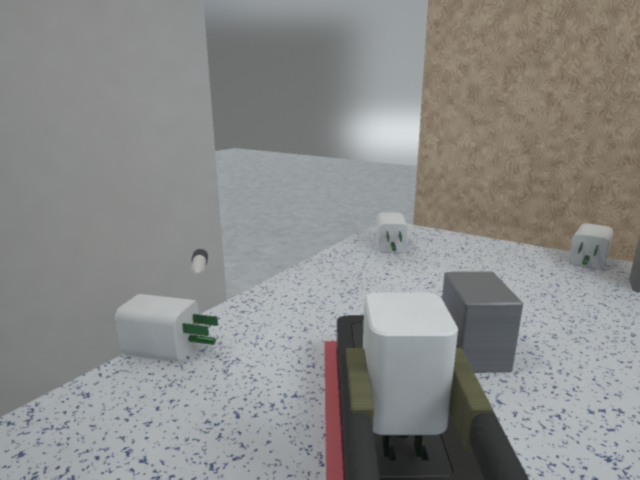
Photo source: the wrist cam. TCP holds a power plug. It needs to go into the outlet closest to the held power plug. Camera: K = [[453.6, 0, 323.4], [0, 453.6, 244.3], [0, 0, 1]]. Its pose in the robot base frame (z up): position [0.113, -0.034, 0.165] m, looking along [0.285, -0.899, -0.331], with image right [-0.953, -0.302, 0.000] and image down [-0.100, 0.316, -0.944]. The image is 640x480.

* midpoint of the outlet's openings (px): (404,442)
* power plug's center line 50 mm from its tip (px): (406,334)
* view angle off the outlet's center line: 48°
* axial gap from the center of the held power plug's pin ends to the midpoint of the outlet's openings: 1 mm
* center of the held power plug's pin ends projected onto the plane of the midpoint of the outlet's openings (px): (399,444)
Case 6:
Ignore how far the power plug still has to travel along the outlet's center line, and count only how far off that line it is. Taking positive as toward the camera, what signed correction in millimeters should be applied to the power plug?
-1 mm
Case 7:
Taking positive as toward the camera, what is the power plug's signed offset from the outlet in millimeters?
+1 mm
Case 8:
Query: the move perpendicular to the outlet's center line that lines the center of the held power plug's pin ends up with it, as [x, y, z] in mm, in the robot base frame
[-2.1, -1.4, 0.0]
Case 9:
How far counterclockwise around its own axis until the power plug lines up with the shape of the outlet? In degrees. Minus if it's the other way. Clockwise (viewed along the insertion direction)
0
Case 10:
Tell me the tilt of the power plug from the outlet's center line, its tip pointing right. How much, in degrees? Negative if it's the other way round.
0
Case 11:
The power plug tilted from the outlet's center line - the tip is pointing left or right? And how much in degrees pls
0°
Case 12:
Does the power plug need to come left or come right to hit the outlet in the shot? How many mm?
Right, 2 mm
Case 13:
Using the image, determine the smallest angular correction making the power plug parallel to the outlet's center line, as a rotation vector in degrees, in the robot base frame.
[0, 0, 0]
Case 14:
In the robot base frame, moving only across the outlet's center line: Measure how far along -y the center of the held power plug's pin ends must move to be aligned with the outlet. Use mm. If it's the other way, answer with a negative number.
+1
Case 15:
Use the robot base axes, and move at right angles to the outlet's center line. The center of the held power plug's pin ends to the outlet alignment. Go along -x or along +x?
-x
